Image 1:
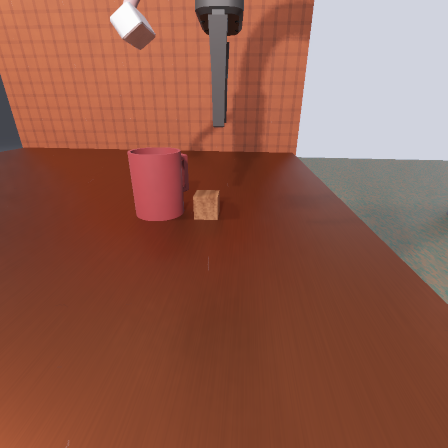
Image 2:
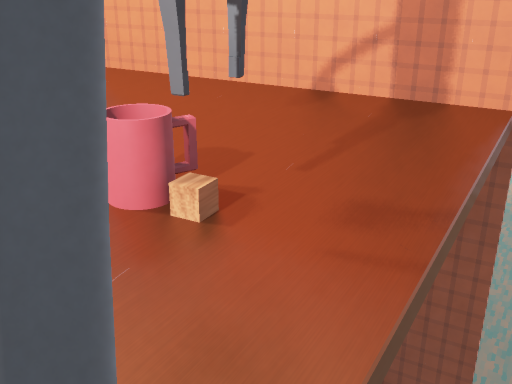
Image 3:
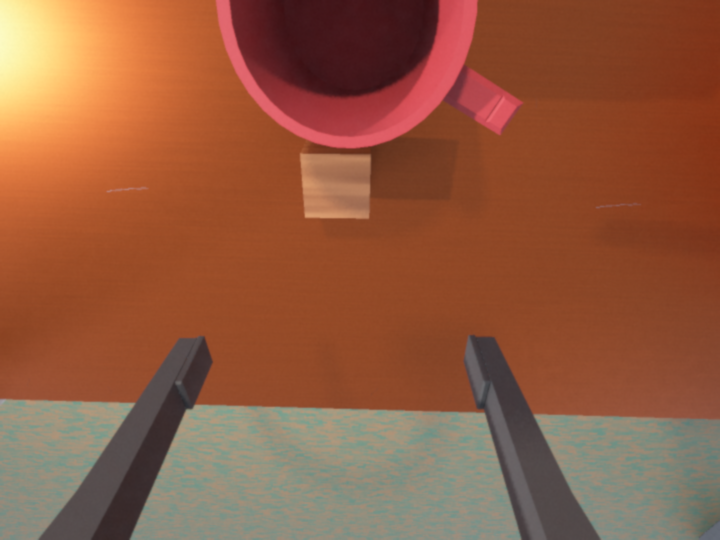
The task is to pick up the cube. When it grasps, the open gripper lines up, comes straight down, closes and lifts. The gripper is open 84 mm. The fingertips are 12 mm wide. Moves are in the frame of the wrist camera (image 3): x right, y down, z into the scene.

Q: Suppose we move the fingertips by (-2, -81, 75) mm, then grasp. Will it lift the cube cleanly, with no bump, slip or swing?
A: Yes
